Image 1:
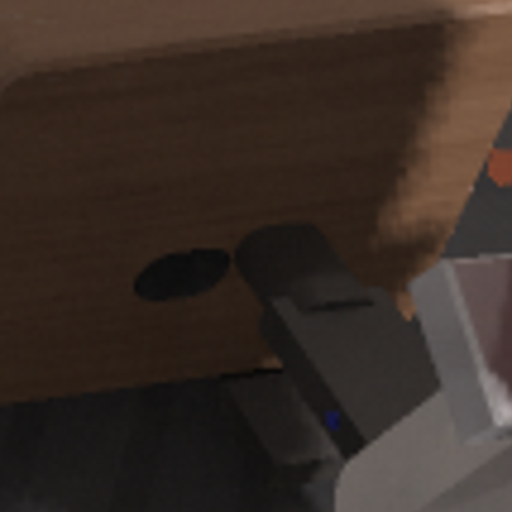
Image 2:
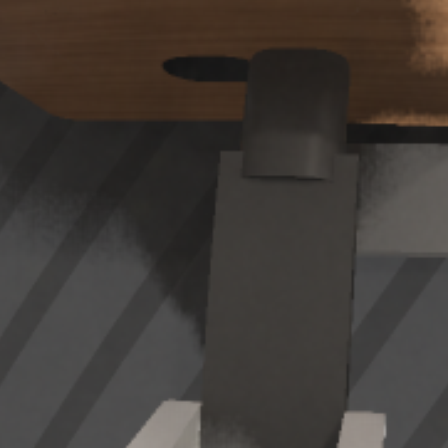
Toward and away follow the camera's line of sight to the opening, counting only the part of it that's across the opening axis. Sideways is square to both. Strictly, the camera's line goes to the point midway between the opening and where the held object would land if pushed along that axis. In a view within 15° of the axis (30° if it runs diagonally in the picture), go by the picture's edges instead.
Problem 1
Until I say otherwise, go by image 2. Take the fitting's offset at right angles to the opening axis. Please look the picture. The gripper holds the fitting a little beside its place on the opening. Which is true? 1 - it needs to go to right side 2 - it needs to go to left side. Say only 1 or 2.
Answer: 2

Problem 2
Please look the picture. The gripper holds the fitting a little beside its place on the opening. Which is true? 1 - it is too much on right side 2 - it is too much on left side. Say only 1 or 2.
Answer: 1

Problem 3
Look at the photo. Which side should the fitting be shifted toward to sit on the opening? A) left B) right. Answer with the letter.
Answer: A

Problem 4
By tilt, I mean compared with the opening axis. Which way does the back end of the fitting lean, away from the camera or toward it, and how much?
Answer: Toward the camera, 2.5 degrees.

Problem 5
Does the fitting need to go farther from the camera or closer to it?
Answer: Farther from the camera, by 6.3 mm.
